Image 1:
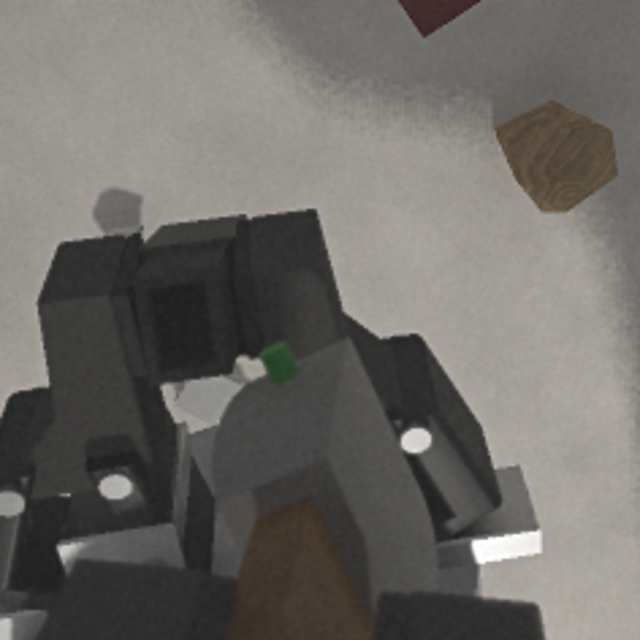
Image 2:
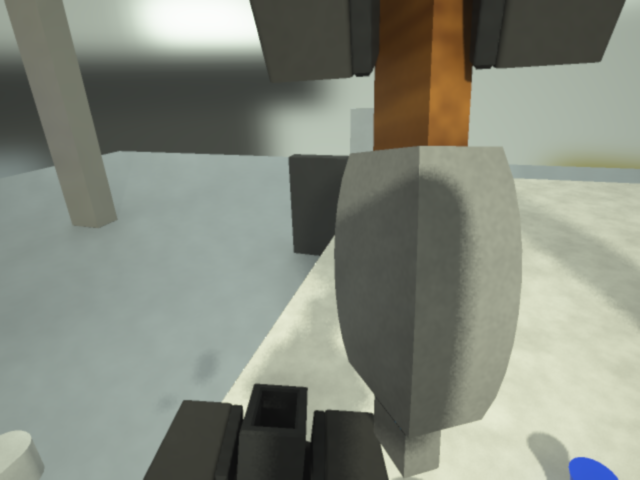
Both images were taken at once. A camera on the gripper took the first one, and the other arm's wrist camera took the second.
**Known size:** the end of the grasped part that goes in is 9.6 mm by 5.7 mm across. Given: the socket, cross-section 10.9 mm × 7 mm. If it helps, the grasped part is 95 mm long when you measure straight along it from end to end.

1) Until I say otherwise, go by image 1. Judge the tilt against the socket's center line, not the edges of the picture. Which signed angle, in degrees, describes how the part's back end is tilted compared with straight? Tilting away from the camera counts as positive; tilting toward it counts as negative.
+3°
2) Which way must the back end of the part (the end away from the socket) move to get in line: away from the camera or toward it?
Toward it
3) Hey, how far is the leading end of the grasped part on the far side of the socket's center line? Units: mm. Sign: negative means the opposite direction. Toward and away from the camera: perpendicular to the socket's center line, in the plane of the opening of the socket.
5.0
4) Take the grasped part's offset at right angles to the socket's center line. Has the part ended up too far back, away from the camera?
Yes
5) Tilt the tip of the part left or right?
Left
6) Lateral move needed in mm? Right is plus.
-23.1 mm
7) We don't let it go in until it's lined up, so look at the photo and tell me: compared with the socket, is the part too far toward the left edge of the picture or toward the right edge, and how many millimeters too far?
Toward the right edge, 23.1 mm
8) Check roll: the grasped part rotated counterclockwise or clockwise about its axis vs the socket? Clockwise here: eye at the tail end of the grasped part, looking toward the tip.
Counterclockwise
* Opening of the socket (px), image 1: [182, 326]
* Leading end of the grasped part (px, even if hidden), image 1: [348, 395]
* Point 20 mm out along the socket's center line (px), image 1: [158, 372]
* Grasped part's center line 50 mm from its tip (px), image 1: [310, 606]
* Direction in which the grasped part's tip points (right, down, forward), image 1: [-0.01, -0.11, 0.99]
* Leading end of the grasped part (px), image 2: [404, 451]
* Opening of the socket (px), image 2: [277, 406]
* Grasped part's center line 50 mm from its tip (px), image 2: [416, 109]
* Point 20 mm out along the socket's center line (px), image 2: [284, 302]
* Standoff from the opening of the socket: 1.9 mm
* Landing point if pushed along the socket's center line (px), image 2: [402, 461]
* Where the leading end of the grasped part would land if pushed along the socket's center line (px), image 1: [348, 390]
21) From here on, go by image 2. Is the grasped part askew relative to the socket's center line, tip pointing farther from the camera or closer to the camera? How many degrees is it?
Farther, 2°
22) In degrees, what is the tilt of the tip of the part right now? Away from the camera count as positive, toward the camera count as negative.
+2°
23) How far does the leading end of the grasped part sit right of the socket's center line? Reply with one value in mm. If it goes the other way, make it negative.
21.7
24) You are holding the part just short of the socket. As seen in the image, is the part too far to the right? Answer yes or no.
Yes
